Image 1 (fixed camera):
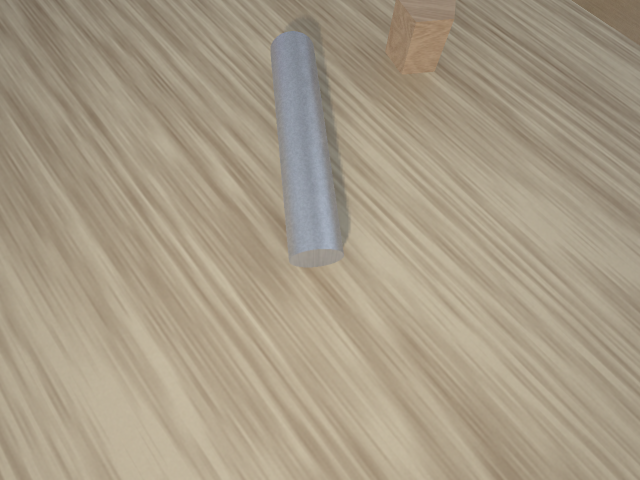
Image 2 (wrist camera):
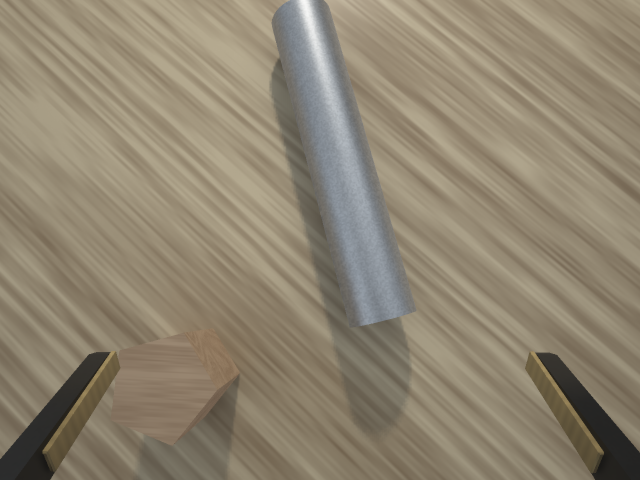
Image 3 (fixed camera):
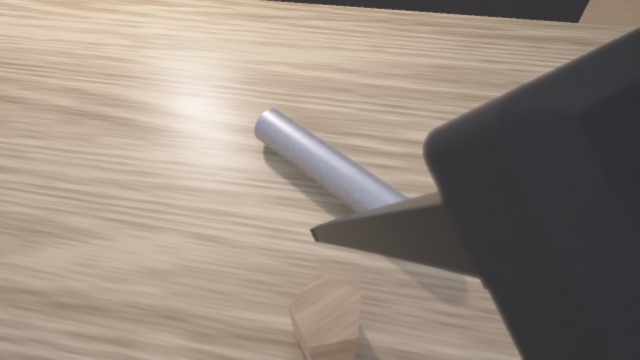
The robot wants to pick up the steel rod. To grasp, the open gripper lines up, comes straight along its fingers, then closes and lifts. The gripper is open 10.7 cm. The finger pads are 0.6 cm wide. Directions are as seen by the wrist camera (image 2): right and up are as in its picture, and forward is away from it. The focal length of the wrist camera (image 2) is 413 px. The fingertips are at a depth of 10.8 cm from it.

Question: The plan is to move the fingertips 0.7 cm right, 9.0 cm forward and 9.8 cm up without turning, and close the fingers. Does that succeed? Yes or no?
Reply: No

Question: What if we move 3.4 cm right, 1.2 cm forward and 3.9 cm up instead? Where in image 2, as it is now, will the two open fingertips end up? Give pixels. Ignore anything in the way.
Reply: [254, 214] and [622, 213]

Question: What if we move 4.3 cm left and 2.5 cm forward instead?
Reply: [24, 336] and [354, 336]
